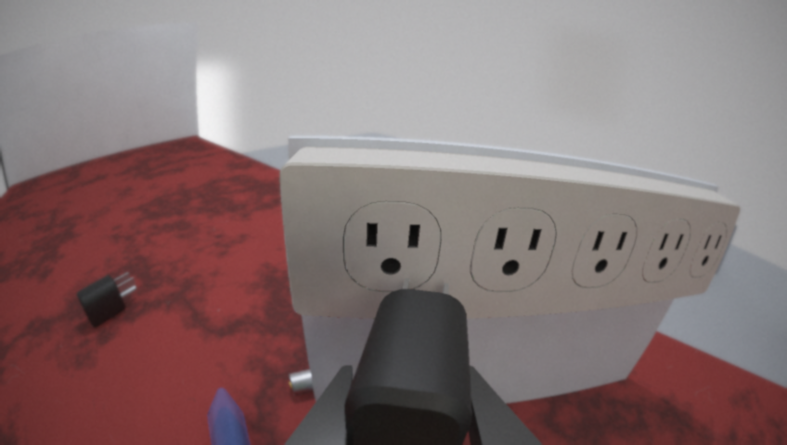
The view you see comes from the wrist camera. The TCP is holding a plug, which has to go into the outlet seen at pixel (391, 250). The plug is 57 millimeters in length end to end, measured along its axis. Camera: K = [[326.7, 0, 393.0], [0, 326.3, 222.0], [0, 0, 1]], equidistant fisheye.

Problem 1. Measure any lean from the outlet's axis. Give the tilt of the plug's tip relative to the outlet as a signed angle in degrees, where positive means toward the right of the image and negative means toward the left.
+10°
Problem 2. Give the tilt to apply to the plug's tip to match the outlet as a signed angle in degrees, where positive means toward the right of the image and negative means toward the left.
-10°
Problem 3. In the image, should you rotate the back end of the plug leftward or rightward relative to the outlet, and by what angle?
Rightward, 10°
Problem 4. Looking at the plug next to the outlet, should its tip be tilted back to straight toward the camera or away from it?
Its tip should be tilted back toward the camera.
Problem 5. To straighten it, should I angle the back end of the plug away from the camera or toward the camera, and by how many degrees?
Away from the camera, 8 degrees
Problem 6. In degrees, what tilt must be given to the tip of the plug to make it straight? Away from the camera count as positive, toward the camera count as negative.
-8°
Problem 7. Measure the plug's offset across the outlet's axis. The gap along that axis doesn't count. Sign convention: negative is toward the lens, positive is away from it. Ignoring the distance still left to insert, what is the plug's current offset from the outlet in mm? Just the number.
20
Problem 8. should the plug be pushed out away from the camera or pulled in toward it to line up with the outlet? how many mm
pulled in toward the camera, 20 mm
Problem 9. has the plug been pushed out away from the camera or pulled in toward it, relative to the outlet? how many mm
pushed out away from the camera, 20 mm
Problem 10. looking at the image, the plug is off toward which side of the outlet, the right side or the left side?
the right side
